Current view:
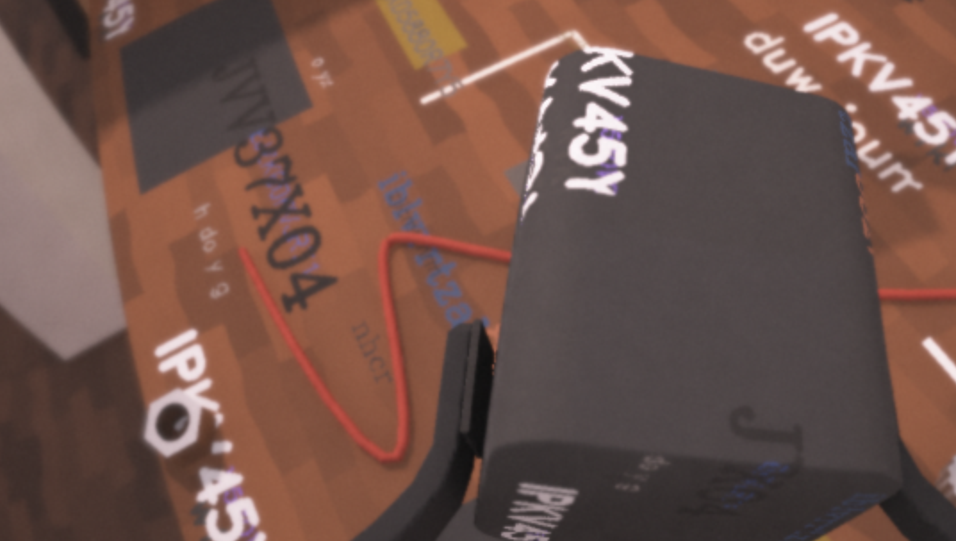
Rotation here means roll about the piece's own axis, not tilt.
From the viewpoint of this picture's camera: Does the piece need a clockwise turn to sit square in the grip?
No
